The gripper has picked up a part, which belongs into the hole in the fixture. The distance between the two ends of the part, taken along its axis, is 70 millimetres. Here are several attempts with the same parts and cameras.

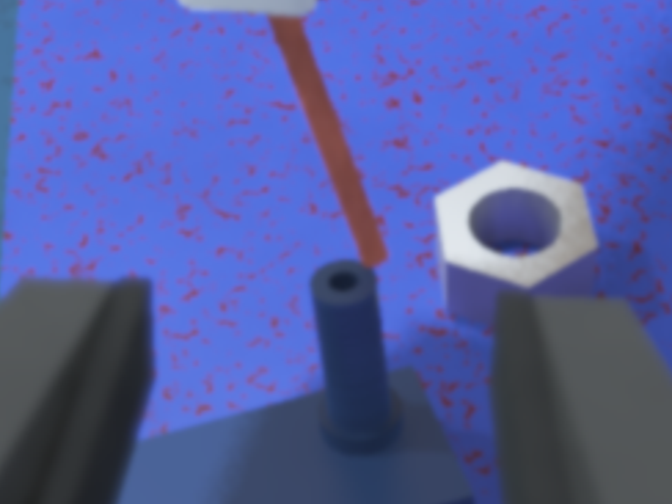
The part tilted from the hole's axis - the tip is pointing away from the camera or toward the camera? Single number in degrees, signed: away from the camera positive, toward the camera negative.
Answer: -4
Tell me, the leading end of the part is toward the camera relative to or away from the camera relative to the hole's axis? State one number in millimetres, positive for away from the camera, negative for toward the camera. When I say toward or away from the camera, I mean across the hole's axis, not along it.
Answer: 4
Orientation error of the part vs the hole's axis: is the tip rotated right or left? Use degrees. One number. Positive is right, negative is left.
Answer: 12
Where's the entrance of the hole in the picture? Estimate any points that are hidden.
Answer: [343, 281]
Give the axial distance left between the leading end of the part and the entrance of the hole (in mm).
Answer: 1 mm

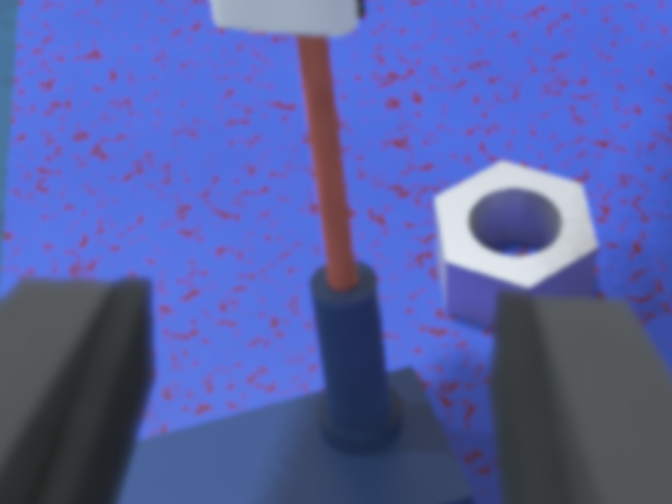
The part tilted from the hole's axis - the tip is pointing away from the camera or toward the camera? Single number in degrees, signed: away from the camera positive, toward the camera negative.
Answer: 0
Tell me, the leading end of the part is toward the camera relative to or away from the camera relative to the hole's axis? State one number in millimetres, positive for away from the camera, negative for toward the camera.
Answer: 0
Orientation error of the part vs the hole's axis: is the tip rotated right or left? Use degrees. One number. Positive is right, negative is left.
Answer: 0
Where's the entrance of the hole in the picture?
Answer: [343, 281]
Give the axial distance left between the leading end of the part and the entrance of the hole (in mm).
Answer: 0 mm

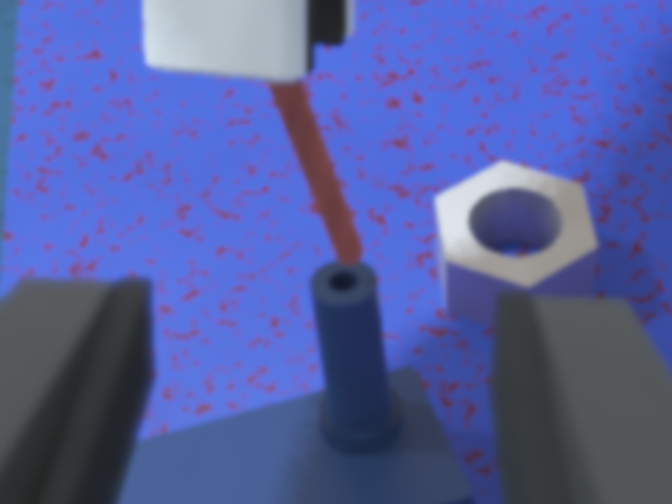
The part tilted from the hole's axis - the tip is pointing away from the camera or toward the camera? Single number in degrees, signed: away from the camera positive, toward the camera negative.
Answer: 17
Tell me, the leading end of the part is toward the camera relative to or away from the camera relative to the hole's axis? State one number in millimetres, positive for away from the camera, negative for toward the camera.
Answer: 0
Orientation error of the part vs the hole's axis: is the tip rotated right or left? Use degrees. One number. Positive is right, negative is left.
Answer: 8
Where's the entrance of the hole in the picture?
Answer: [343, 281]
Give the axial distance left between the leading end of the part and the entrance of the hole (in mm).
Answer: 6 mm

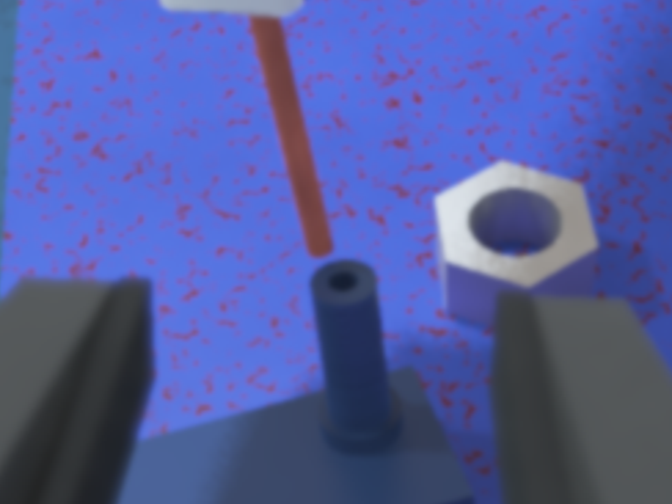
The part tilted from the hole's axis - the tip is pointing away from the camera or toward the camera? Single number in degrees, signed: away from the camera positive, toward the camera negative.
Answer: 2
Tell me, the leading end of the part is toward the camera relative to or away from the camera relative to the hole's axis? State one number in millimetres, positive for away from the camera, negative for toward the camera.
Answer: 7
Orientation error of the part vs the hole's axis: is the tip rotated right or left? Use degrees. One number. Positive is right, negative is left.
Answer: 4
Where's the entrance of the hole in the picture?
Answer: [343, 281]
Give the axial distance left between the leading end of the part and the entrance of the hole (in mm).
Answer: 2 mm

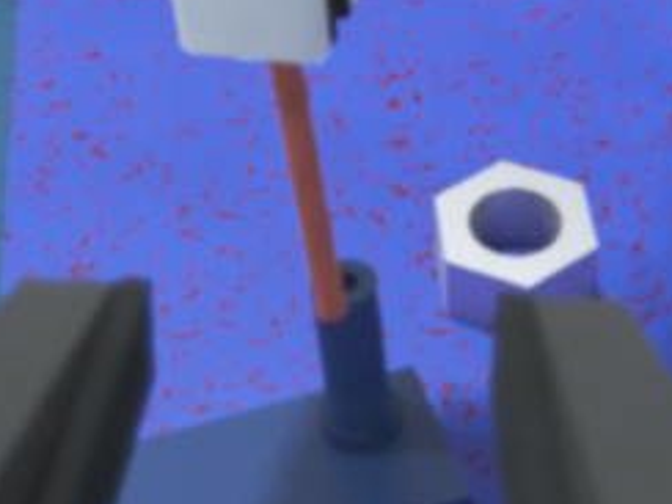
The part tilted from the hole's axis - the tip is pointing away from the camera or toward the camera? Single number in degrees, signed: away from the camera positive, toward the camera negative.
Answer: -1
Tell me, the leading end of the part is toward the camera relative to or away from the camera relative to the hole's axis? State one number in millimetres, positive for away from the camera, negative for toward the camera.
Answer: -9
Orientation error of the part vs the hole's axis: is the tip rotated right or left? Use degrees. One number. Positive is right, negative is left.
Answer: 2
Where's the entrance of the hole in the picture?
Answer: [343, 281]
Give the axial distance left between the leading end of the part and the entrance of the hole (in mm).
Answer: 2 mm

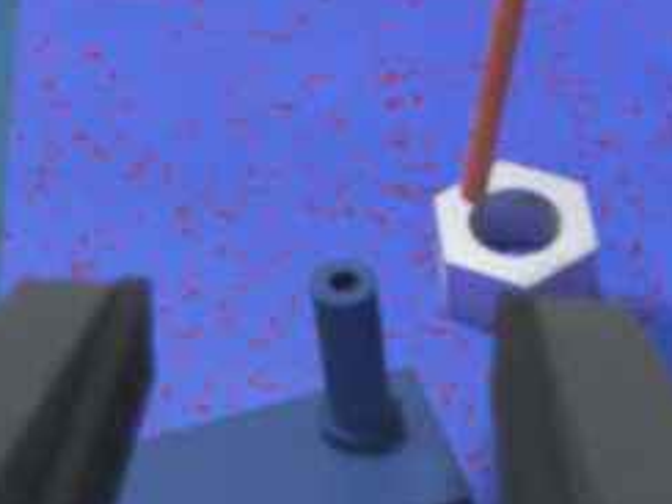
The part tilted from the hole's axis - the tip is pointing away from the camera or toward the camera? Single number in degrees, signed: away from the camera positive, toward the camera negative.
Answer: 7
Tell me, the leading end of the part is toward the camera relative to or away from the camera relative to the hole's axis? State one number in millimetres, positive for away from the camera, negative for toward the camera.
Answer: 19
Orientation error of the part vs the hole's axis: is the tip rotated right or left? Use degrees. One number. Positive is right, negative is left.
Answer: -10
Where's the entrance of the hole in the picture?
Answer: [343, 281]
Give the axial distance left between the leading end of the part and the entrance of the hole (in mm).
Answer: 1 mm

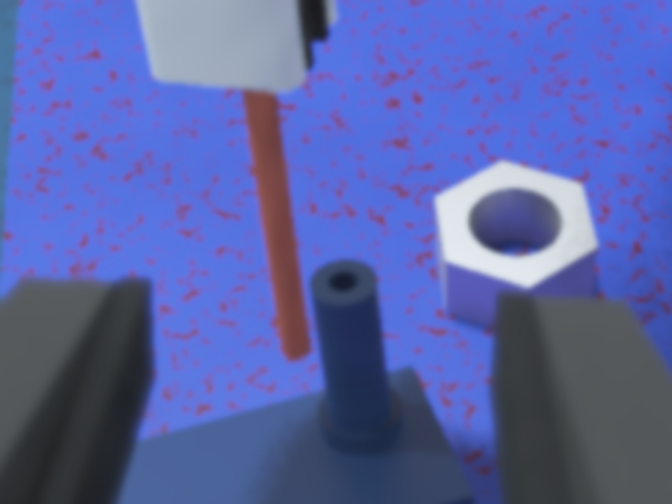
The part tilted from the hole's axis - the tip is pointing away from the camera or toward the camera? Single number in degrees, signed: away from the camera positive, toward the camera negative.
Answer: -2
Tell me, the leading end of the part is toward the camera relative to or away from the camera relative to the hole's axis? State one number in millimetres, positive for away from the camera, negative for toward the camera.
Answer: -18
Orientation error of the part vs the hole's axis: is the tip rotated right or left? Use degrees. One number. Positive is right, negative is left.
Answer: -1
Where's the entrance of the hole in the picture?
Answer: [343, 281]
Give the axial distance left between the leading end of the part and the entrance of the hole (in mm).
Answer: 3 mm

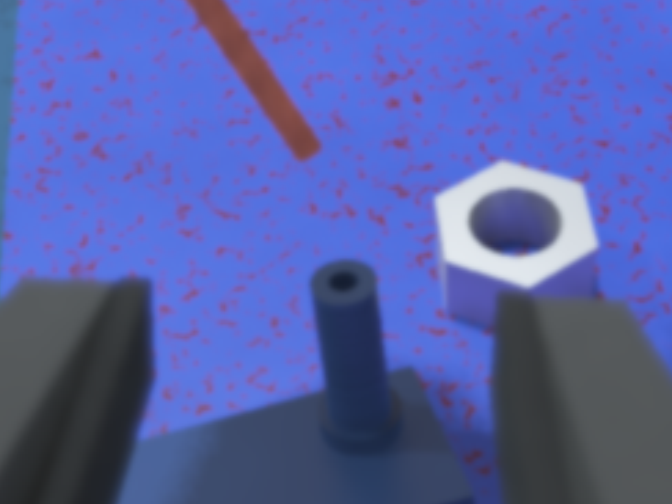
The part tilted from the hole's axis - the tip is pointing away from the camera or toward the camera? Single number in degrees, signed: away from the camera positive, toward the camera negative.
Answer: -7
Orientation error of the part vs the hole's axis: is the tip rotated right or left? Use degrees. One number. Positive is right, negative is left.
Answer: 24
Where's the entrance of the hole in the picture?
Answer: [343, 281]
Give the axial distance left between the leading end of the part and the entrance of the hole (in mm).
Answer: 28 mm
